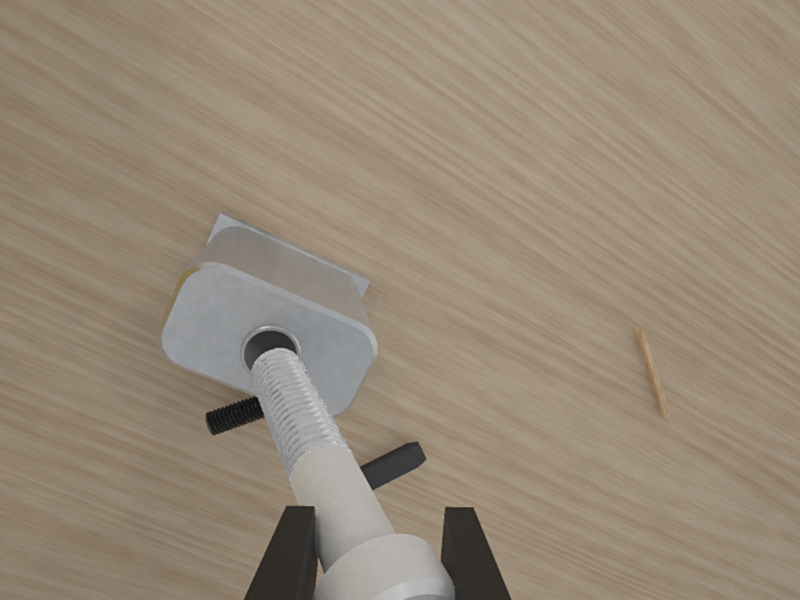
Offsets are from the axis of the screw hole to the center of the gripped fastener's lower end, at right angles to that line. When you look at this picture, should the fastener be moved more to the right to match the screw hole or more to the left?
left
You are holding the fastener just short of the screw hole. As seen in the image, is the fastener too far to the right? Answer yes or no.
Yes
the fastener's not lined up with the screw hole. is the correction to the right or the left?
to the left
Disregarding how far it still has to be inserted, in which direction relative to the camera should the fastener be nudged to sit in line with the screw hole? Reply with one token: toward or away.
away
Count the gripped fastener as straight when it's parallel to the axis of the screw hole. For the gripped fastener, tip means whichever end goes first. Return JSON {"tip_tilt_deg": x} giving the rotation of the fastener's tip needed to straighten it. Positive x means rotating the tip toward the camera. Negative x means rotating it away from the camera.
{"tip_tilt_deg": -5}
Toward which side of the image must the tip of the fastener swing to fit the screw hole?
Right
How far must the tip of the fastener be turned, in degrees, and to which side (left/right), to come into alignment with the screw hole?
15 degrees, right
